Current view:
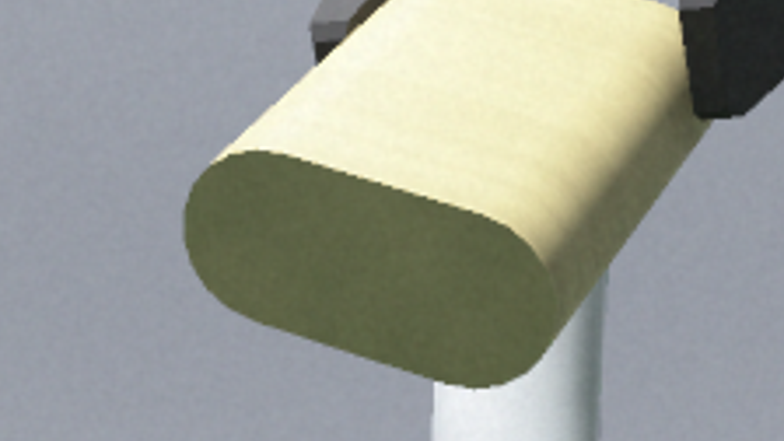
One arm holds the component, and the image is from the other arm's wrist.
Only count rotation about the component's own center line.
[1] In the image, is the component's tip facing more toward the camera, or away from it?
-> toward
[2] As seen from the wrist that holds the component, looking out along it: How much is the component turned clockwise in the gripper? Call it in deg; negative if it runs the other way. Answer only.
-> -21
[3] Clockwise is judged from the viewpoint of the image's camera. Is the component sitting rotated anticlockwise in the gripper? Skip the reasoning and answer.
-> no
